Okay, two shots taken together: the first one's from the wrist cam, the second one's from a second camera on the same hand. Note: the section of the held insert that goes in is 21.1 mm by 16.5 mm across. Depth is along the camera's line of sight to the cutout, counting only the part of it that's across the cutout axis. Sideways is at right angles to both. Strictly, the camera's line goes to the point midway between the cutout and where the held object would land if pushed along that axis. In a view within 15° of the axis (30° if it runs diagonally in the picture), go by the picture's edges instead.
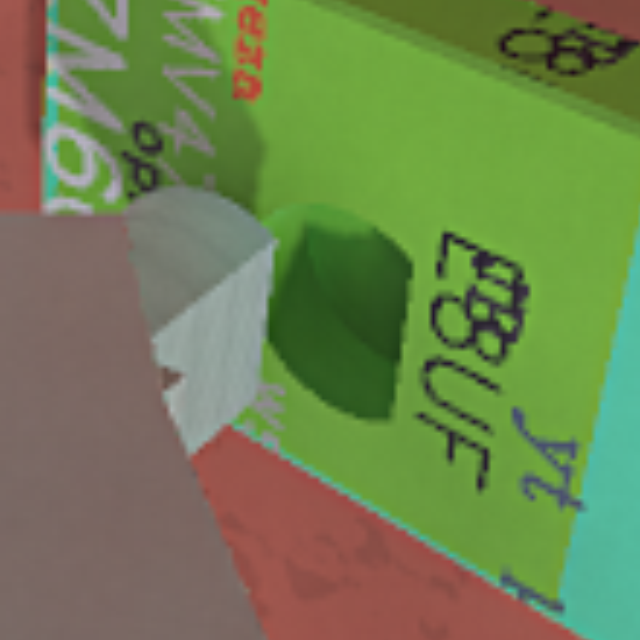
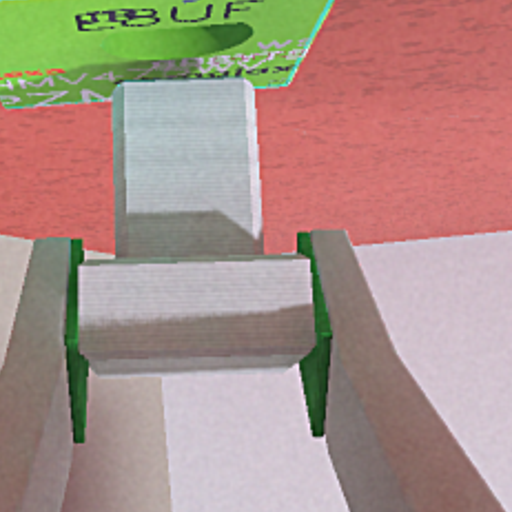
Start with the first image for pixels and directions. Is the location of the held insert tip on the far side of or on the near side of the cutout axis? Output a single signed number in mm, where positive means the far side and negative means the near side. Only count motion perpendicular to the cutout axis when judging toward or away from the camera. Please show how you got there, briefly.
The first image: tip at (210, 292), cutout at (343, 314)
The second image: tip at (182, 90), cutout at (177, 39)
Let g be the gap along the axis, d the offset away from the first image's camera, and s the offset downward in the first image
s ≈ -8.2 mm
In the first image it looks 8.1 mm out along the axis: 0.74 g + 0.67 d + 0.02 s = 8.1
In the second image it looks 0.1 mm across the axis (right is positive): 0.77 d + 0.64 s = 0.1
Solving: g = 4.9 mm, d = 6.9 mm
Answer: 6.9
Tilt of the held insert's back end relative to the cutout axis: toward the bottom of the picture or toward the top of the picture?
Down
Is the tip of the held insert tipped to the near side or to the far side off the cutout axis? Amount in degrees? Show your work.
If it were straight, the held insert would be seen about 51° from end-on
It's seen about 44° from end-on
Its back end leans 51 - 44 = 7° to the near side, so its tip points to the far side
Answer: 7° to the far side
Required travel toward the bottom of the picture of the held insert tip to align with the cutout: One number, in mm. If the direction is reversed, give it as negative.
8.2
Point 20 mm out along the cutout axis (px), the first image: (193, 422)
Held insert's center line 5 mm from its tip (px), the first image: (179, 317)
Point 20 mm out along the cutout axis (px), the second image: (190, 181)
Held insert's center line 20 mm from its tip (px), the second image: (188, 223)
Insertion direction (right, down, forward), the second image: [-0.08, -0.98, 0.18]
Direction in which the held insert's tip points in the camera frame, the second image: [-0.02, -0.95, 0.30]
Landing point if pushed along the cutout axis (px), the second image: (179, 58)
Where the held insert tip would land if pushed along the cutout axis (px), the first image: (246, 268)
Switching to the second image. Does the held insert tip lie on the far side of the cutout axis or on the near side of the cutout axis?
Far side
